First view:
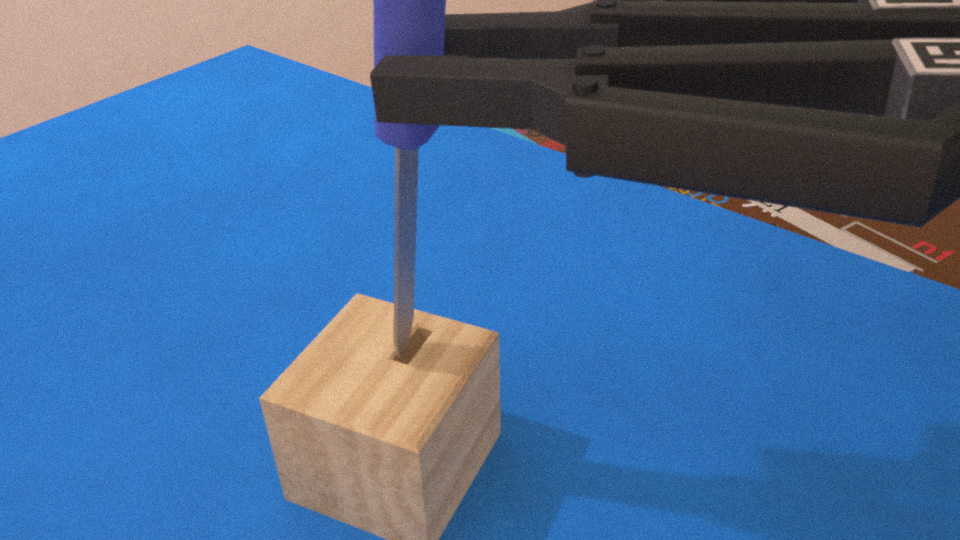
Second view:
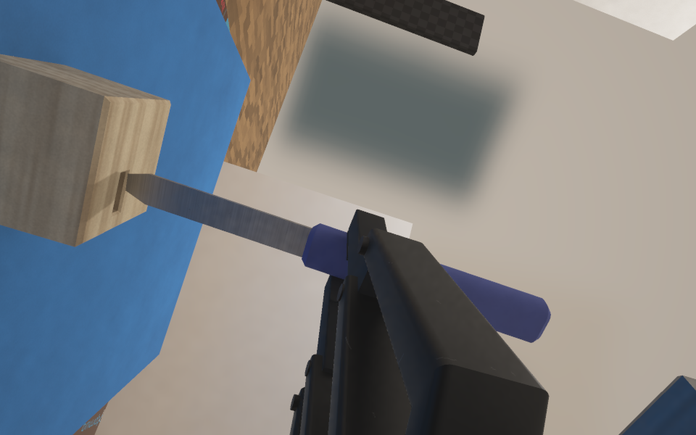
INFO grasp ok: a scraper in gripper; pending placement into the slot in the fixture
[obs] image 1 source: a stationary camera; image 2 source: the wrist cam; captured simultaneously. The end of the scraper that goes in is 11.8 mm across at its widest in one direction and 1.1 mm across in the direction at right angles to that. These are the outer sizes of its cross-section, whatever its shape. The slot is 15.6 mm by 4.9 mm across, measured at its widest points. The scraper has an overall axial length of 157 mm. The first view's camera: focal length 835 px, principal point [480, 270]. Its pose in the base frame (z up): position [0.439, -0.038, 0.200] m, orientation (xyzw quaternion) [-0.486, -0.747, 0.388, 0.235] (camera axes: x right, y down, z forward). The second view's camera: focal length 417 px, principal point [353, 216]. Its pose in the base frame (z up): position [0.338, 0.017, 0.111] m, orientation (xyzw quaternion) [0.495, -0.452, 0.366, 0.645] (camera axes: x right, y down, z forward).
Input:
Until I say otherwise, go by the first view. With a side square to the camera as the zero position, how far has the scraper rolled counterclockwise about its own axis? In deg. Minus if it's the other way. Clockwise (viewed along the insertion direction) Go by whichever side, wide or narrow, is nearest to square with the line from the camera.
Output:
-22
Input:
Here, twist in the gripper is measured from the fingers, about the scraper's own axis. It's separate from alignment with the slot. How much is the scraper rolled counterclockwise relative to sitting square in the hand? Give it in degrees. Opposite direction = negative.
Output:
-7
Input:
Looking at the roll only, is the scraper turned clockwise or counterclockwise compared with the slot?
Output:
Counterclockwise
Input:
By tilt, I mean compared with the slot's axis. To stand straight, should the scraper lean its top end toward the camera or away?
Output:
away
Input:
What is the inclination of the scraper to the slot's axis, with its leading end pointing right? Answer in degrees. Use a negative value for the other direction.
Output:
-5
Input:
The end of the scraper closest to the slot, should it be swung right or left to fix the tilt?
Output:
It should be swung right.
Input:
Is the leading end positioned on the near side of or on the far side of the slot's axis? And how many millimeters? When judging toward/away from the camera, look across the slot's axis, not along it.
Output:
Near side, 3.6 mm
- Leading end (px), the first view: [403, 349]
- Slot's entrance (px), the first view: [413, 343]
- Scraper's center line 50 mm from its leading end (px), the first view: [406, 203]
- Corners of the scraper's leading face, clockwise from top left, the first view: [407, 341], [408, 342], [399, 357], [398, 356]
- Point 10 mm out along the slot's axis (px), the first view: [410, 315]
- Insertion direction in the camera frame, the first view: [0.03, 0.81, 0.59]
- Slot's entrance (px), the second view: [120, 193]
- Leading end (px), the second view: [127, 182]
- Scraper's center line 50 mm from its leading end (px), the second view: [257, 226]
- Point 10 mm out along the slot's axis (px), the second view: [148, 201]
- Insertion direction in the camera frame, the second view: [-0.95, -0.31, -0.10]
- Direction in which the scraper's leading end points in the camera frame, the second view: [-0.95, -0.32, 0.02]
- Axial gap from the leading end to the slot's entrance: 1.2 mm
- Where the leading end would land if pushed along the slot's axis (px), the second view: [123, 181]
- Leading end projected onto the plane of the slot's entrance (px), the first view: [403, 352]
